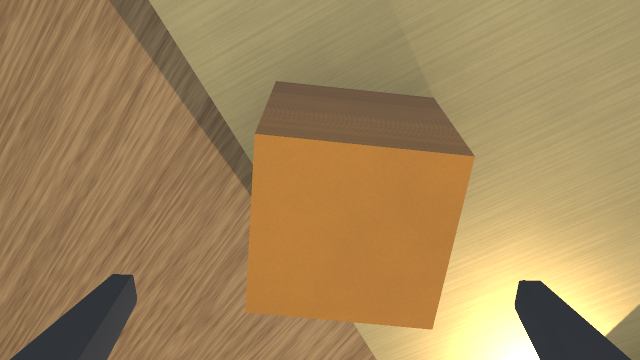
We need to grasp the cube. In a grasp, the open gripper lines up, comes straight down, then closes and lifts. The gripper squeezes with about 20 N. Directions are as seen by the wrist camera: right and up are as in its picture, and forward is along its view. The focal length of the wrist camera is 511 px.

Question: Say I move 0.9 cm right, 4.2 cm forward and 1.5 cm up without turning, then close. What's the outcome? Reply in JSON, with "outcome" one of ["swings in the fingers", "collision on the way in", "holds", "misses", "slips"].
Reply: {"outcome": "holds"}

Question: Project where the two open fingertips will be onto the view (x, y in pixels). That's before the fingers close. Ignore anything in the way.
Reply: (209, 211) and (493, 215)

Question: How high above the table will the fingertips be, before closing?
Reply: 4.1 cm
